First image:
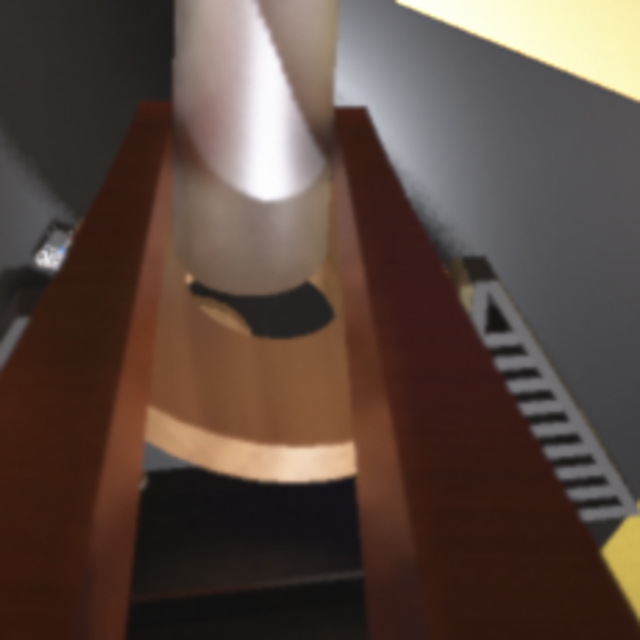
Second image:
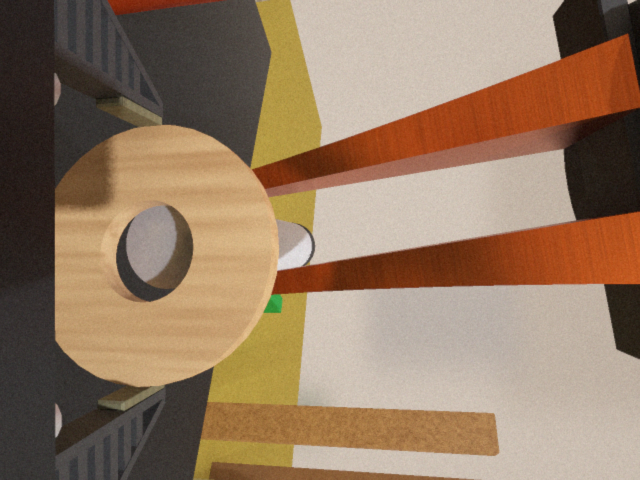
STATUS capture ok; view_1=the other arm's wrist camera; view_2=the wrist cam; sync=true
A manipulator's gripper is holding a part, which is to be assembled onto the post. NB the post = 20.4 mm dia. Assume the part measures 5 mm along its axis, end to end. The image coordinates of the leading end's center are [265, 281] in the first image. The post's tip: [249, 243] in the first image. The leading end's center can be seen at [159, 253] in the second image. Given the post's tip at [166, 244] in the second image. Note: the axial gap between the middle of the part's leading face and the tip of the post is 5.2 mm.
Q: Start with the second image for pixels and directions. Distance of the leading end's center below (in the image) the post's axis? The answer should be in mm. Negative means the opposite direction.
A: 2.0
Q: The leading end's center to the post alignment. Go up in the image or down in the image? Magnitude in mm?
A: 2.0 mm up
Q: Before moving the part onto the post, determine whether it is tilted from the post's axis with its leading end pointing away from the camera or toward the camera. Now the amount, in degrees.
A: 1 degree toward
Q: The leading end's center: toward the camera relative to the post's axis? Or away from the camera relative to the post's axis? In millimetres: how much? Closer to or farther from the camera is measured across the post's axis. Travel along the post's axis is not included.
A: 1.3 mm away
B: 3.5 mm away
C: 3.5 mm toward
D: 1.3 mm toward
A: D
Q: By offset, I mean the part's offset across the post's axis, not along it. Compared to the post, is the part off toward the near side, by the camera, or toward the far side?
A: Toward the near side, 1.3 mm.
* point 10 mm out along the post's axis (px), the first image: [248, 305]
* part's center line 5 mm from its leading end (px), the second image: [146, 250]
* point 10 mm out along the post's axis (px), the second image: [141, 243]
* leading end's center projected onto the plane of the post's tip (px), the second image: [171, 252]
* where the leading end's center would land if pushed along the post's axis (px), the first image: [266, 248]
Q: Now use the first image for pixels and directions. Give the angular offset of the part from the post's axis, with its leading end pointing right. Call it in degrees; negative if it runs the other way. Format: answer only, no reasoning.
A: 7
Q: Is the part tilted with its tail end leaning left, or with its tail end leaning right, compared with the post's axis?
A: left
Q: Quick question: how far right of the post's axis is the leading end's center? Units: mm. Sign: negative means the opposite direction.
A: 2.2
